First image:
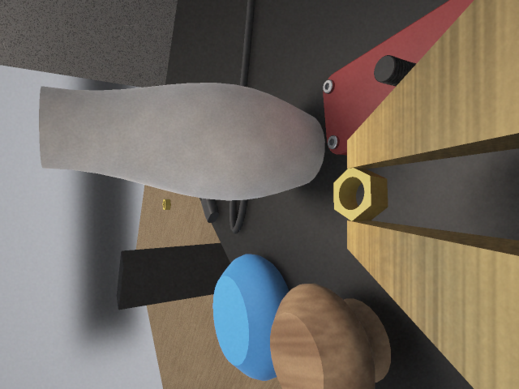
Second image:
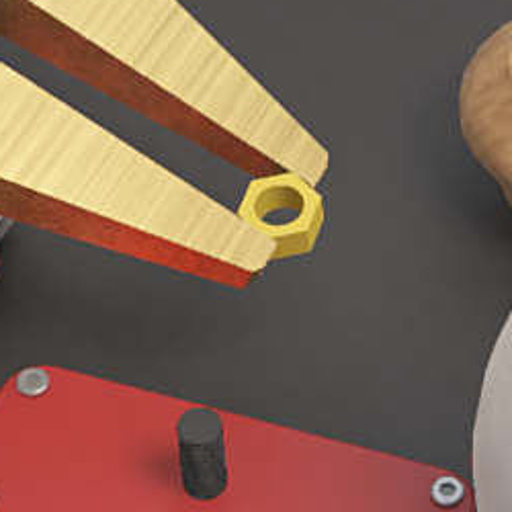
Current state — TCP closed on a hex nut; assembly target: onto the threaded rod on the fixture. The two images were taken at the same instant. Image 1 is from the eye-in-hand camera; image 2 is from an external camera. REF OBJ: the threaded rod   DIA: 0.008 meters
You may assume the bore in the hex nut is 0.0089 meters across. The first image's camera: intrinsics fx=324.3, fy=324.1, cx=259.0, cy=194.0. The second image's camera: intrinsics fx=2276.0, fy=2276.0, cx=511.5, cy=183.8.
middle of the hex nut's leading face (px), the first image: [368, 195]
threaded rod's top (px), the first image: [383, 68]
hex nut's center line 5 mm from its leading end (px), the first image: [355, 194]
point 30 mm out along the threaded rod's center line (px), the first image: [303, 45]
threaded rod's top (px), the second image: [199, 424]
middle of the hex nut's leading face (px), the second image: [282, 227]
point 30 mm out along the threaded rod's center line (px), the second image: [187, 317]
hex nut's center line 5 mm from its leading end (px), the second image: [280, 211]
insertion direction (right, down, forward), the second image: [-0.04, 0.65, 0.76]
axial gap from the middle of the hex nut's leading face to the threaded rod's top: 9.5 mm
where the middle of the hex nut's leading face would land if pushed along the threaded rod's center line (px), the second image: [284, 261]
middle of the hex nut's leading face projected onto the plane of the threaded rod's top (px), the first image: [391, 195]
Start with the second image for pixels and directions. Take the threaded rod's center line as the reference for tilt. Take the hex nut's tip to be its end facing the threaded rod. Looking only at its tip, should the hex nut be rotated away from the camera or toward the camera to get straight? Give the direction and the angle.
Toward the camera, 3.9°
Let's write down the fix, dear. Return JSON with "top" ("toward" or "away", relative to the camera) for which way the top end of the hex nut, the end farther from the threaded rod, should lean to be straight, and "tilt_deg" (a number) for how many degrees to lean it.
{"top": "away", "tilt_deg": 3.9}
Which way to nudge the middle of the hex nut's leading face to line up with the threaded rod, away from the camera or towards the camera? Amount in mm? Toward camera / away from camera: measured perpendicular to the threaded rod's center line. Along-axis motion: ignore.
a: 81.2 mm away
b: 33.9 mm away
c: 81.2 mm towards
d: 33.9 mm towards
d
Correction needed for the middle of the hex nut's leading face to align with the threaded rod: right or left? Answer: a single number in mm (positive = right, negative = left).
-17.0
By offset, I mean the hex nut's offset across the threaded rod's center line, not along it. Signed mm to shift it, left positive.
17.0 mm
